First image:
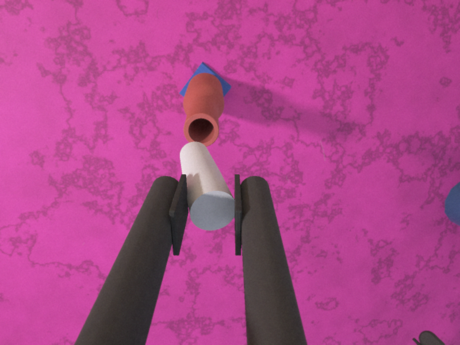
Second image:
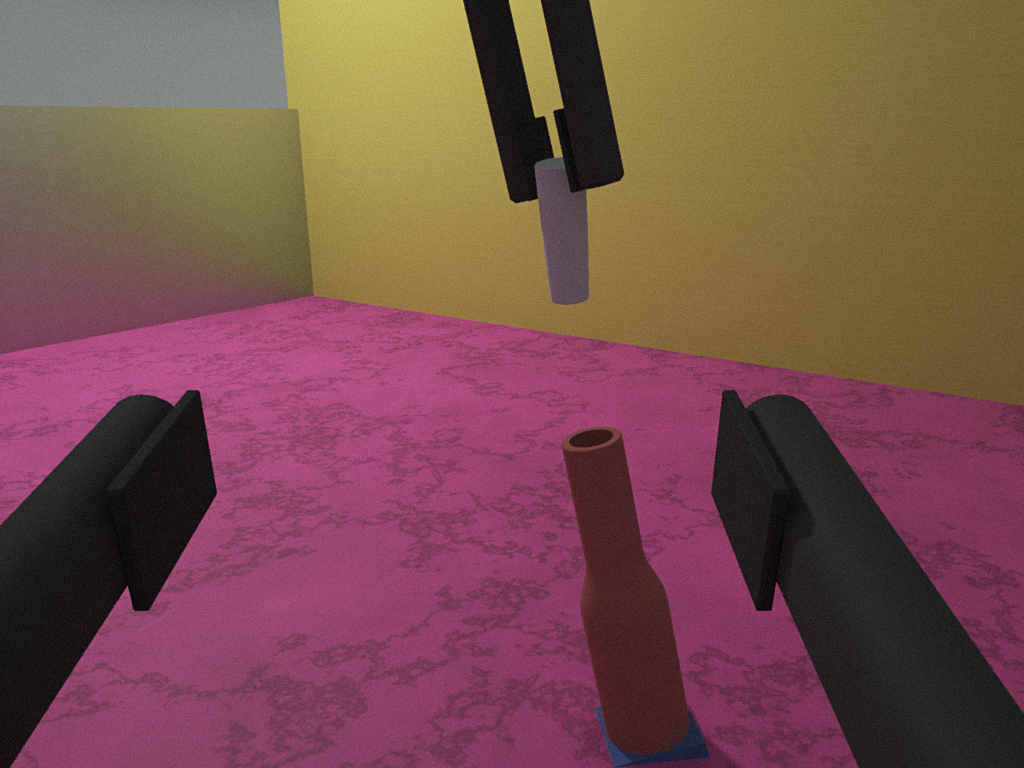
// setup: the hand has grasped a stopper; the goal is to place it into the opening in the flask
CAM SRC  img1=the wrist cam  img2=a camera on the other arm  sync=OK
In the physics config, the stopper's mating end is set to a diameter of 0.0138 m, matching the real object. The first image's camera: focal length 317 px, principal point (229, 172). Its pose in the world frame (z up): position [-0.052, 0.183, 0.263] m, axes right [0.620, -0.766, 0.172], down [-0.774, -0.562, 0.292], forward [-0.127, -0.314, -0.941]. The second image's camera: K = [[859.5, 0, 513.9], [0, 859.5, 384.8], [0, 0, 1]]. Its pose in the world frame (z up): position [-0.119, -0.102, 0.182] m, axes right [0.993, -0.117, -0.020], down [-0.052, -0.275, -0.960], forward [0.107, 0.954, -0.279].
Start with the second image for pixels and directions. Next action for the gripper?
Swing the stopper's tail end 6 deg left and 9 deg to the far side, pivoting on its tip. Move the stopper 1.9 mm left and 4.3 mm to the near side. Then slide it straight in.
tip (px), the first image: (194, 154)
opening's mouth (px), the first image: (201, 130)
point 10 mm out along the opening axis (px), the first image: (200, 136)
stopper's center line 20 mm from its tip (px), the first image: (202, 177)
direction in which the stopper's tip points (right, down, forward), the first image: [-0.24, -0.46, 0.85]
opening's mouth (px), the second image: (591, 438)
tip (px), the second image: (569, 297)
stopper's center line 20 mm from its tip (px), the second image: (565, 235)
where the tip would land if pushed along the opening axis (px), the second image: (596, 432)
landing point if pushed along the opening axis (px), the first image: (198, 123)

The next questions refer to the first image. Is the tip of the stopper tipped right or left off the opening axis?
left

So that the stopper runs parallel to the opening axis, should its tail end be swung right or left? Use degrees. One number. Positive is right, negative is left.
-11
